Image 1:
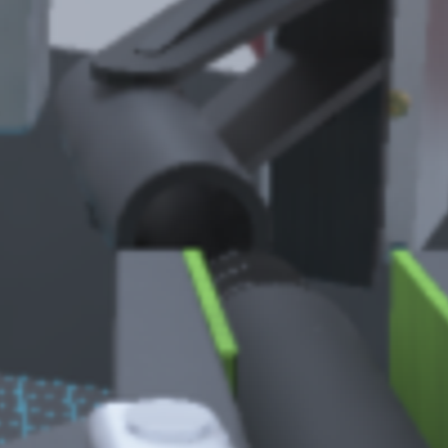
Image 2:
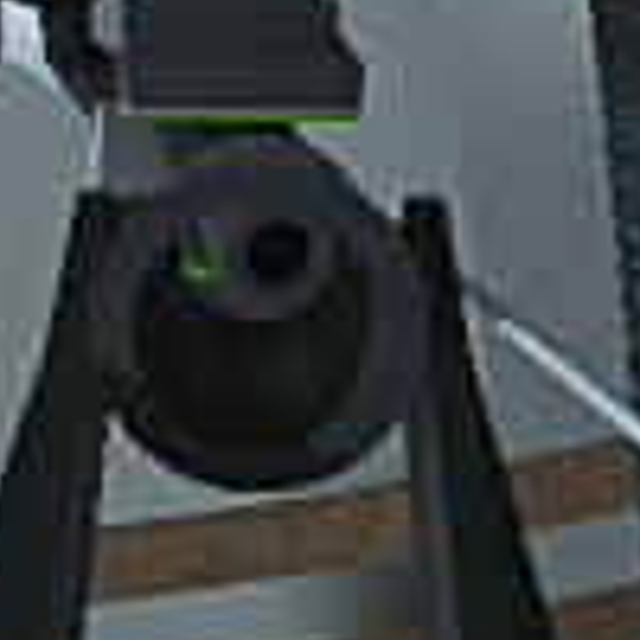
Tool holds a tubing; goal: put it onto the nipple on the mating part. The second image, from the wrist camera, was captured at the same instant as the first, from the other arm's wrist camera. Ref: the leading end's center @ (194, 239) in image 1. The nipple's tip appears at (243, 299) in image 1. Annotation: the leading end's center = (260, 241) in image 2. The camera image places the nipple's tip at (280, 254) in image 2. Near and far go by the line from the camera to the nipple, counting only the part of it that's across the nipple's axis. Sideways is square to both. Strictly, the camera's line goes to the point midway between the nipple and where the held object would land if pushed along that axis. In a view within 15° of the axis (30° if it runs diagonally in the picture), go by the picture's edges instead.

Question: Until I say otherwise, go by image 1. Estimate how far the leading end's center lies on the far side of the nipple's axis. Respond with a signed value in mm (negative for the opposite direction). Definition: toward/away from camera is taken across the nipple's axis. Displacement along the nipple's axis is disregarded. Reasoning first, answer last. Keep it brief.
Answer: Image 1: leading end at (194, 239), nipple at (243, 299)
Image 2: leading end at (260, 241), nipple at (280, 254)
Let g be the gap along the axis, d the offset away from image 1's camera, and s the offset to the right in image 1
s ≈ -2.2 mm
In image 1 it looks 7.5 mm out along the axis: 0.31 g - 0.95 d - 0.02 s = 7.5
In image 2 it looks -1.5 mm out along the axis: 0.23 g + 0.74 d + 0.64 s = -1.5
Solving: g = 12.1 mm, d = -3.9 mm
So: -3.9
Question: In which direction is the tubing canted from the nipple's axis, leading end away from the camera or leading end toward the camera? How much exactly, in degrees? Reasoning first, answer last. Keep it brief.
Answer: Leading end at (194, 239)
30 mm back along its center line: (142, 152)
If it were straight, that would be at (169, 174)
The difference has a component of 31.2 px toward the camera
At about 8.3 px/mm, that's 31.2 / 8.3 = 3.8 mm
Its tail end leans asin(3.8 / 30) = 7° that way, so its leading end points away from the camera
So: away, 7°
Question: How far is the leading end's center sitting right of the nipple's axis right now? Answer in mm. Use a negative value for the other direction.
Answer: -2.2
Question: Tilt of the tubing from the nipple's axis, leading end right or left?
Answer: right
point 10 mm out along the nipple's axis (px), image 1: (231, 270)
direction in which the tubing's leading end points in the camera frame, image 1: [0.11, 0.22, -0.97]
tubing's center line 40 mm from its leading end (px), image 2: (259, 307)
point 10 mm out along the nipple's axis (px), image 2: (292, 280)
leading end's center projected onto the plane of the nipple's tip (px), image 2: (247, 212)
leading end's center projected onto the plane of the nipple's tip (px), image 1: (206, 271)
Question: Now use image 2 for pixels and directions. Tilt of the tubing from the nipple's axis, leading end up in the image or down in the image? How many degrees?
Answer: down, 6°
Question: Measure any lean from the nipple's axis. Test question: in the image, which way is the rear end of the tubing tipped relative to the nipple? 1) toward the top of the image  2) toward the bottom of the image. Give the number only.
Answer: 1
